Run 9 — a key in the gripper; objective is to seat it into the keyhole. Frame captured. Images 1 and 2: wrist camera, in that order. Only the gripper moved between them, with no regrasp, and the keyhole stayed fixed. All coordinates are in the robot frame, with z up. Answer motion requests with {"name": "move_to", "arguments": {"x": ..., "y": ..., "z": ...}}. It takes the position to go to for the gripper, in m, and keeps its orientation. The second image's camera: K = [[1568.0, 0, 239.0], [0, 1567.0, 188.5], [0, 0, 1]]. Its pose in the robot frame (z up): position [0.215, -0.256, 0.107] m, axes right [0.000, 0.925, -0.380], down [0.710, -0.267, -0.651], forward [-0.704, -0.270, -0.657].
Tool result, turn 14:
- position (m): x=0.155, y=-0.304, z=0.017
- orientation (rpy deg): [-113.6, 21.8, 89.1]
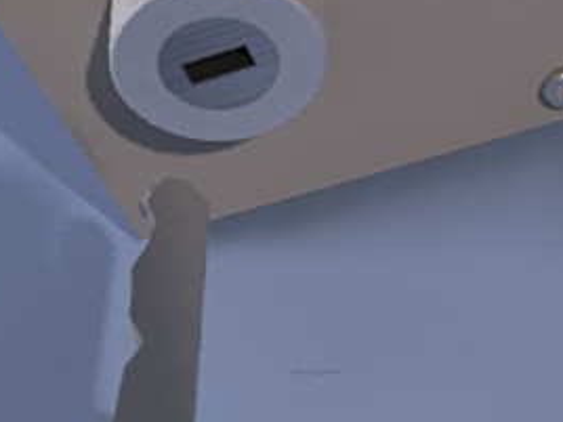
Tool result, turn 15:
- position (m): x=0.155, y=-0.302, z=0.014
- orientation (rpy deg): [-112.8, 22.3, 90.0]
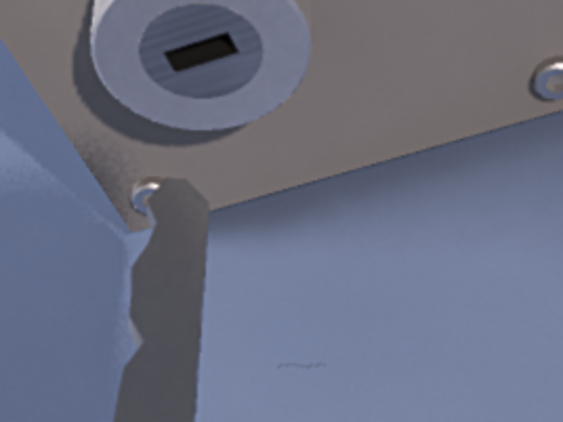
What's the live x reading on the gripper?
0.155 m
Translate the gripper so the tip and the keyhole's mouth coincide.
{"name": "move_to", "arguments": {"x": 0.137, "y": -0.300, "z": 0.014}}
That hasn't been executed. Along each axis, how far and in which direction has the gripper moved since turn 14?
x=0.000, y=0.002, z=-0.003
